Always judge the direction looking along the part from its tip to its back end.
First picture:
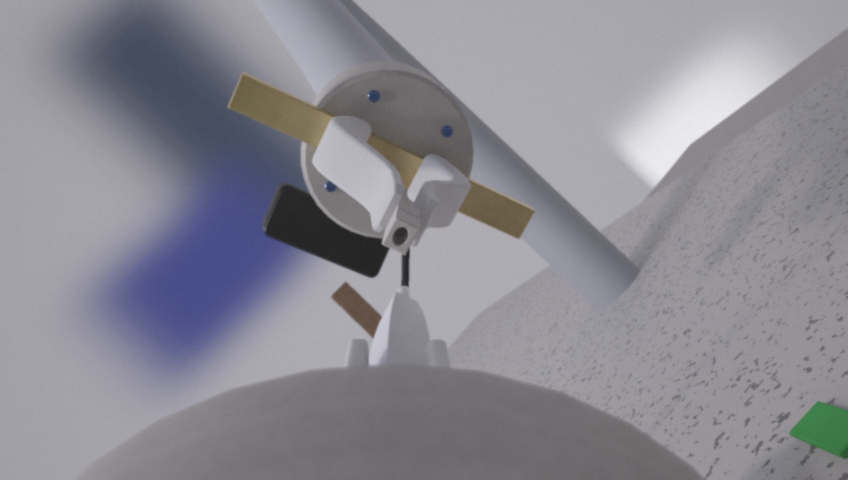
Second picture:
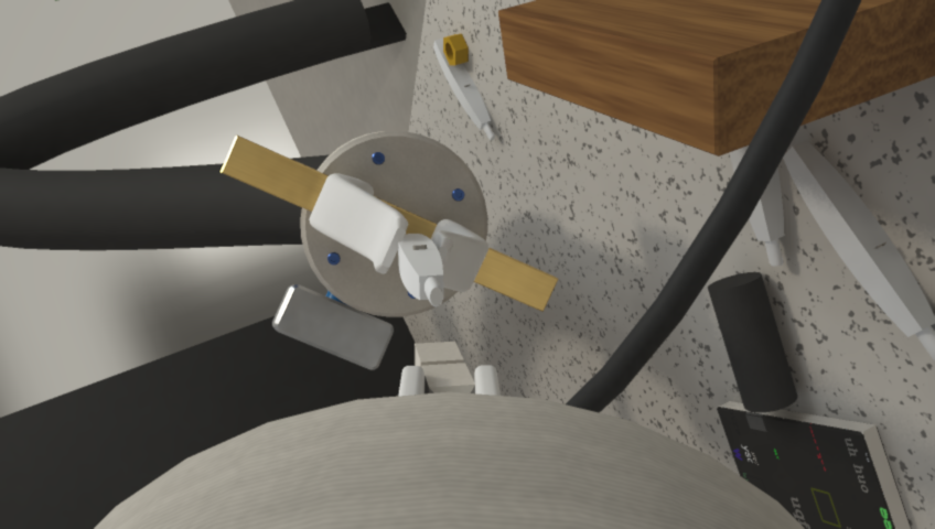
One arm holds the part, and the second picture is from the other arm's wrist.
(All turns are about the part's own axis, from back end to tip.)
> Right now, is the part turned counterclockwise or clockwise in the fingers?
counterclockwise
